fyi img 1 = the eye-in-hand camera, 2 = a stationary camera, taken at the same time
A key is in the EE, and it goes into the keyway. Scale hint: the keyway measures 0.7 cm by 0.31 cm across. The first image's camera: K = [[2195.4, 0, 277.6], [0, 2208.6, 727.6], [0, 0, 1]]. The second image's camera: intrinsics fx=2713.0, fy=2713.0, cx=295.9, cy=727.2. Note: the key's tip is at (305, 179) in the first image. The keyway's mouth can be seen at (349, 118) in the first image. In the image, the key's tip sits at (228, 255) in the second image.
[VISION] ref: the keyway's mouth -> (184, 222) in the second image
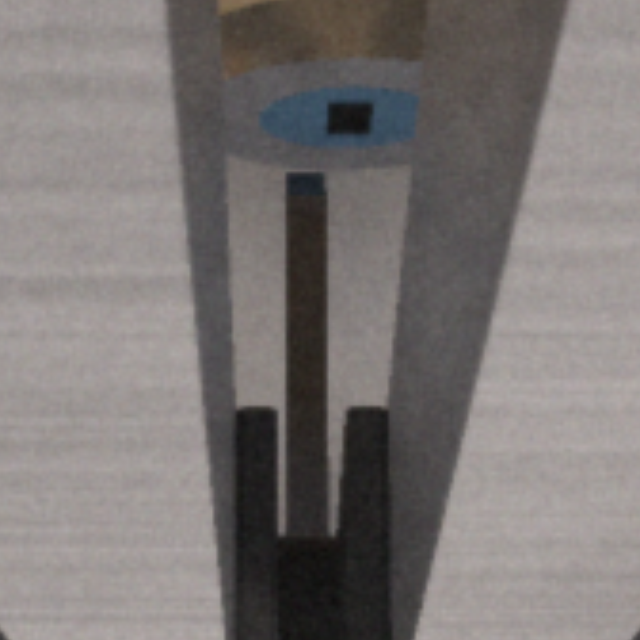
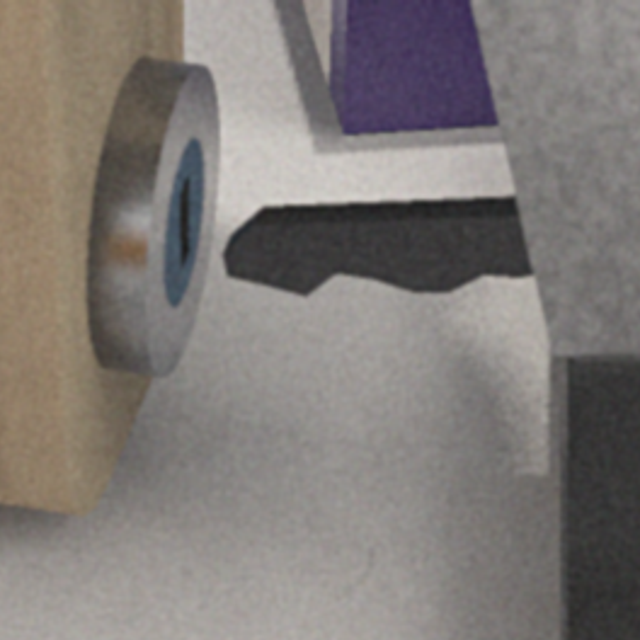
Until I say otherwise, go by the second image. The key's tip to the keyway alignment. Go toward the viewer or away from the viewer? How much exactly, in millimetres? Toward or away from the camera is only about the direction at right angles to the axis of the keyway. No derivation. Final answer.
2.4 mm away

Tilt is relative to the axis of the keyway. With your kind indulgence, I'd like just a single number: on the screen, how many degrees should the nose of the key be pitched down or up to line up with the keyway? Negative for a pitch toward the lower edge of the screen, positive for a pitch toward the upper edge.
+9°

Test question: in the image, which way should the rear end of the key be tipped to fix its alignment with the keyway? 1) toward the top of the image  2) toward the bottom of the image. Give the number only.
2

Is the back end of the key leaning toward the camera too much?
Yes
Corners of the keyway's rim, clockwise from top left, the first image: (328, 101), (374, 100), (370, 134), (325, 135)
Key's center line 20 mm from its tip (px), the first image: (306, 450)
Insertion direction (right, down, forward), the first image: [-0.01, -1.00, 0.05]
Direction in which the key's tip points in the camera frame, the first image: [0.00, -0.97, 0.26]
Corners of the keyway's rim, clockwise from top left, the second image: (189, 171), (189, 250), (179, 273), (178, 193)
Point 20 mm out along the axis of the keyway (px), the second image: (447, 259)
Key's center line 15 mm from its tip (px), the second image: (426, 249)
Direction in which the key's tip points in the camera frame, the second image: [-0.96, -0.02, 0.29]
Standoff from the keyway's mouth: 4.1 mm
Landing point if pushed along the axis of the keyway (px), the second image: (174, 247)
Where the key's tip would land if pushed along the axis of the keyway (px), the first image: (305, 119)
